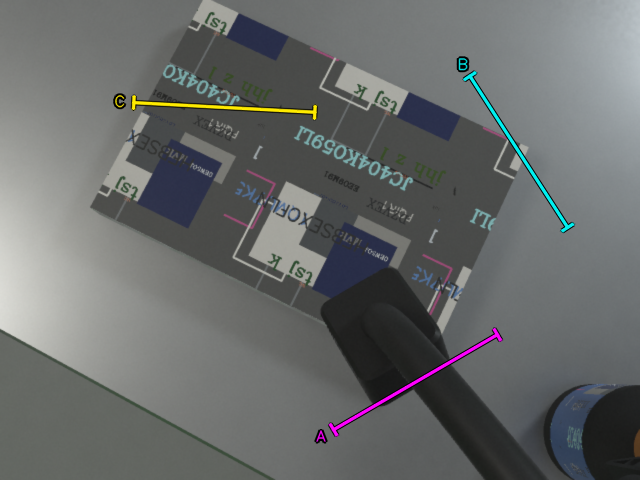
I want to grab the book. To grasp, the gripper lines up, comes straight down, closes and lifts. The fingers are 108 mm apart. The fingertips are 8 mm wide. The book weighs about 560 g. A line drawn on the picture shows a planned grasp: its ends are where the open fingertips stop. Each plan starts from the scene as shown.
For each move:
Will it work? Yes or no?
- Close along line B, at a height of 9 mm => No
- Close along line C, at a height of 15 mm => No
